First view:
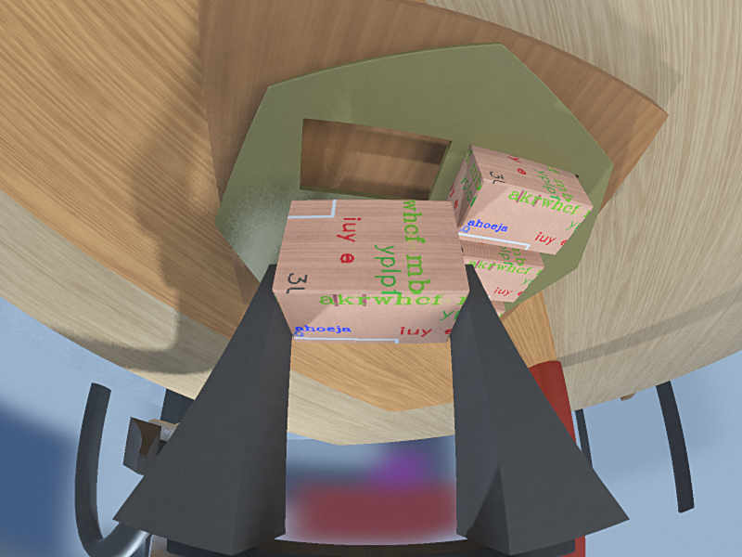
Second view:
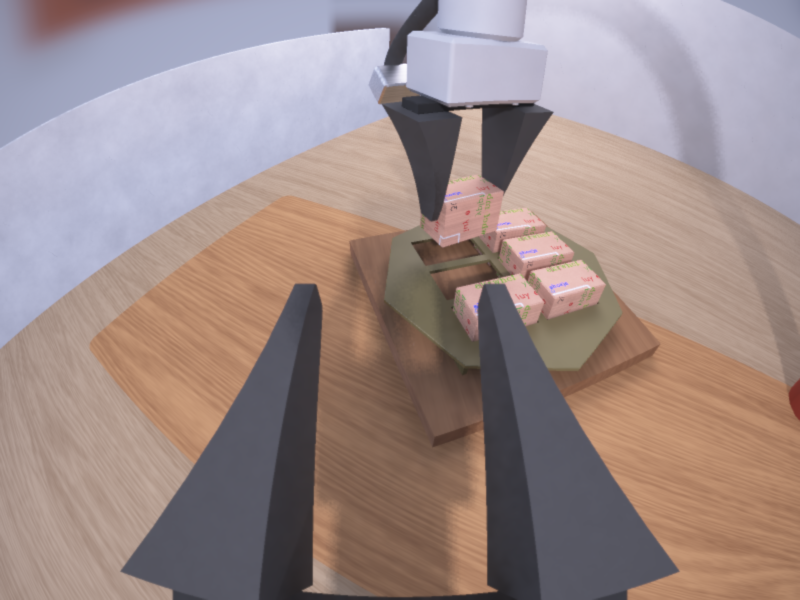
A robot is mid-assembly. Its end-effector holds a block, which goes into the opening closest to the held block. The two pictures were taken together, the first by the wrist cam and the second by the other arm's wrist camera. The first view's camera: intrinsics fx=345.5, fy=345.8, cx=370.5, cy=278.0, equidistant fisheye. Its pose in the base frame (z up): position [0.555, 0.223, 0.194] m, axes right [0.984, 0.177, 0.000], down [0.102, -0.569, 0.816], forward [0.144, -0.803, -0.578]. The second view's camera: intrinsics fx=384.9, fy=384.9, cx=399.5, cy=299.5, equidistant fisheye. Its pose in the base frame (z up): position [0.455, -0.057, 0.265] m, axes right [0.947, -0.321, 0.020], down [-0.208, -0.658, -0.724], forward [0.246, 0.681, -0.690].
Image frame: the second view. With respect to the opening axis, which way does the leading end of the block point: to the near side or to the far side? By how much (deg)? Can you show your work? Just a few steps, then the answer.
If it were straight, the block would be seen about 58° from end-on
It's seen about 58° from end-on
Its rear end leans 58 - 58 = 0°
So: 0°
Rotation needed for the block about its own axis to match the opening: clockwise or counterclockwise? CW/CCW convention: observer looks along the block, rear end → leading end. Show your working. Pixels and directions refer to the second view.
Across its leading end, its midline runs from (431, 237) to (483, 221)
Matched to the opening, that would run from (428, 234) to (486, 224)
So it's rolled about 10° counterclockwise
So: clockwise
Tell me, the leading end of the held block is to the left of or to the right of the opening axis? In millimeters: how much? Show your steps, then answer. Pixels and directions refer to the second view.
Leading end at (458, 229), opening at (447, 248)
Gap along the axis ≈ 22.9 mm
Pushed straight in, it lands at (455, 254)
Its miss has a component of 8.2 px right
Scale that way ≈ 1.34 px/mm
Offset = 8.2 / 1.34 = 6.1 mm
So: 6.1 mm right
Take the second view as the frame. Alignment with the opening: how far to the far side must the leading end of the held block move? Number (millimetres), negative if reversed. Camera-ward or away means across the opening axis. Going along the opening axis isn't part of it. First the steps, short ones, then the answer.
The second view: leading end at (458, 229), opening at (447, 248)
The first view: leading end at (371, 231), opening at (371, 164)
Let g be the gap along the axis, d the offset away from the second view's camera, and s the offset to the right in the second view
s ≈ 6.1 mm
In the second view it looks 14.3 mm out along the axis: 0.82 g + 0.58 d - 0.01 s = 14.3
In the first view it looks 21.2 mm out along the axis: 0.59 g - 0.63 d + 0.51 s = 21.2
Solving: g = 22.8 mm, d = -7.4 mm
So: +7.4
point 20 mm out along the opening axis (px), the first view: (371, 203)
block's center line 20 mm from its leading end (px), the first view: (371, 283)
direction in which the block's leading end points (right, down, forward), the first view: [0.01, -0.81, 0.58]
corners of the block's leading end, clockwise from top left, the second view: (421, 227), (472, 213), (495, 231), (442, 247)
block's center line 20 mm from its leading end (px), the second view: (461, 204)
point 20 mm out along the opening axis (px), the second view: (450, 225)
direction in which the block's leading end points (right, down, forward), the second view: [-0.01, 0.72, 0.69]
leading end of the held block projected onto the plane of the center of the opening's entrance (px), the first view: (371, 186)
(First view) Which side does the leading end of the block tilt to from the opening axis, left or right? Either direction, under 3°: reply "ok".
ok
